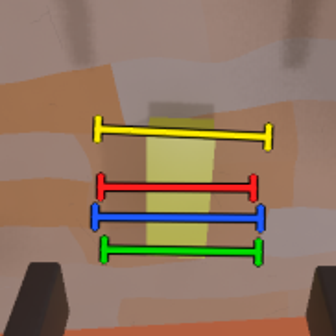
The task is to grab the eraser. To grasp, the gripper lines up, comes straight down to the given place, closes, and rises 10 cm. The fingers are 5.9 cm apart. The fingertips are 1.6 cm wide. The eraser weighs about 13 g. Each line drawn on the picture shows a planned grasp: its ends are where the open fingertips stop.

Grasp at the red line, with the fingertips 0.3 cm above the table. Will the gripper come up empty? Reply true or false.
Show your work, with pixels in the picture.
Open fingertips: (100, 186) and (253, 188)
Way in: clear.
The fingers overlap it by 0.9 cm from their tips.
Width at the pads: 2.3 cm
Once gripped, the pads press on it head-on.
Weight: about 13 g
Center of mass: (178, 191), 0.1 cm horizontally from the middle of where it's gripped
The pads can hold that.
Answer: false
